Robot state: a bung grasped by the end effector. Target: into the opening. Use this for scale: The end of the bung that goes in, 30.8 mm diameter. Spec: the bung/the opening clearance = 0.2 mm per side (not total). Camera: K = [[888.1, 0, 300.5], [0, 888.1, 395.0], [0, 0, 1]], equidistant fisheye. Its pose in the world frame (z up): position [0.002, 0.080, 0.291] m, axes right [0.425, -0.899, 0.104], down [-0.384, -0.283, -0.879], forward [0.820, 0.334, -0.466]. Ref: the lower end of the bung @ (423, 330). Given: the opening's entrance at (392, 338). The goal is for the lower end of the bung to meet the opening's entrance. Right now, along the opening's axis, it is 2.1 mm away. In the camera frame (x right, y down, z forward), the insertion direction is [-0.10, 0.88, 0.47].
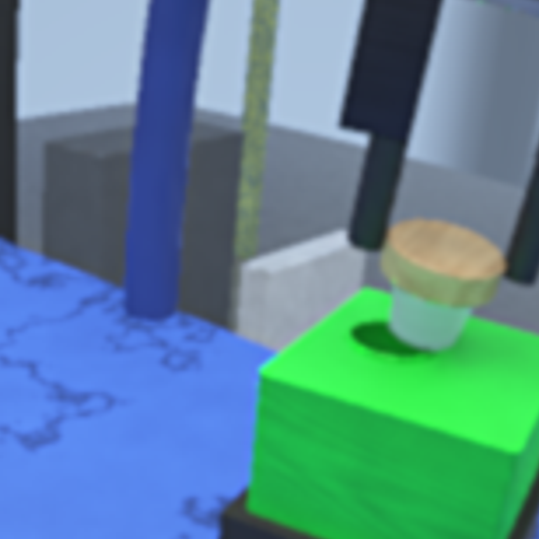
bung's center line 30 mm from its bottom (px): (443, 259)
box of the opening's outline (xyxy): [350, 320, 434, 356]
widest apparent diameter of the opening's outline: 85 px
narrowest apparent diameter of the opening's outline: 34 px
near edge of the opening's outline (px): (388, 355)
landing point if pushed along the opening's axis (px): (422, 335)
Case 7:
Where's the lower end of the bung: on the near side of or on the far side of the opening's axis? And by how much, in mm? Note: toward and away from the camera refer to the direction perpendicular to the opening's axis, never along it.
Hard to tell from this view: somewhere between 2 mm to the near side and 12 mm to the far side. I'd look again from closer, or from another side.
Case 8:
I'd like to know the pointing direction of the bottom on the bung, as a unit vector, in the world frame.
[0.09, 0.12, -0.99]
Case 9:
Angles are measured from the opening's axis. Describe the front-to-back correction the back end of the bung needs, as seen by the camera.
Leaning away from the camera
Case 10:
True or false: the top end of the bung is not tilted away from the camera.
True
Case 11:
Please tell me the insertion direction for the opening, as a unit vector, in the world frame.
[0.00, 0.00, -1.00]
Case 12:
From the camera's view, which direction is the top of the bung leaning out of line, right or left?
Right
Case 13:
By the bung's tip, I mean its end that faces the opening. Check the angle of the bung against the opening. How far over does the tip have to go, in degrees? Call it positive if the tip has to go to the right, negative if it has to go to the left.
+5°
